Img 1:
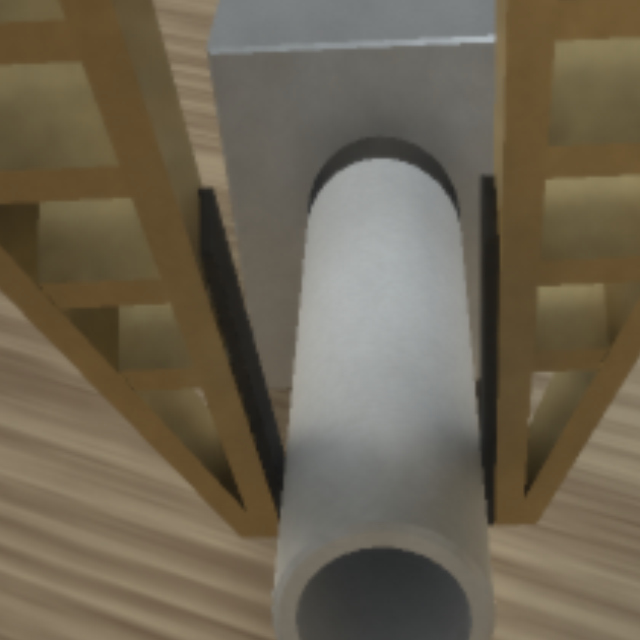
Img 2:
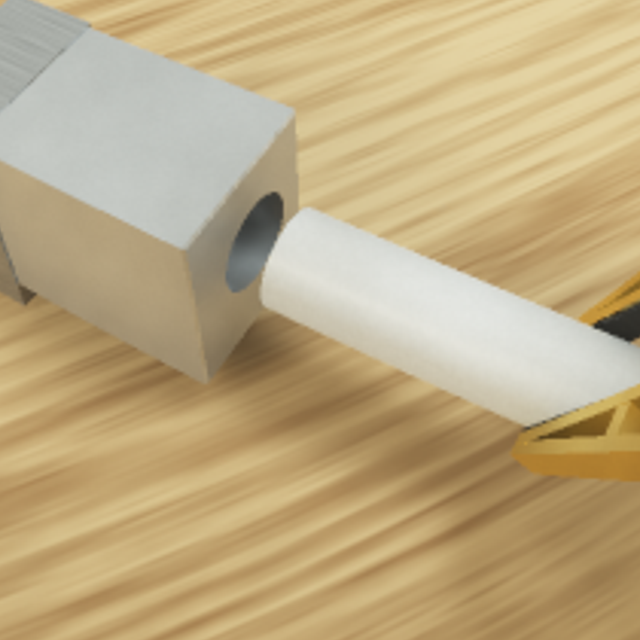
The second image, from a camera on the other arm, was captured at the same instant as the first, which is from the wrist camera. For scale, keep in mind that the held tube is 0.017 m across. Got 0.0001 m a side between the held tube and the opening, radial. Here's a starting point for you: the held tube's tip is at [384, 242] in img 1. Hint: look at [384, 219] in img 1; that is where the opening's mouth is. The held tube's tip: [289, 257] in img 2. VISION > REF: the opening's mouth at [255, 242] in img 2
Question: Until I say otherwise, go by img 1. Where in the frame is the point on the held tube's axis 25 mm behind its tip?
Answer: [384, 349]
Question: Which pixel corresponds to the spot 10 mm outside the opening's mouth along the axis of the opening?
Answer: [384, 257]
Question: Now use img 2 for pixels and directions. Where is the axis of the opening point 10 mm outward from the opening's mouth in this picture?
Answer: [310, 267]
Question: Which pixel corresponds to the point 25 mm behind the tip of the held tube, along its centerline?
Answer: [434, 322]
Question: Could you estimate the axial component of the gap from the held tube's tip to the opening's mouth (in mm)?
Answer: 6.2
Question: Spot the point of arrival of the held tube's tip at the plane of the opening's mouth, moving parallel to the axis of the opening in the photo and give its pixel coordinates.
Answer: [255, 242]
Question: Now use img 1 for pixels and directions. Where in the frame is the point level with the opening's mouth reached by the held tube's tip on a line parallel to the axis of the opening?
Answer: [384, 219]
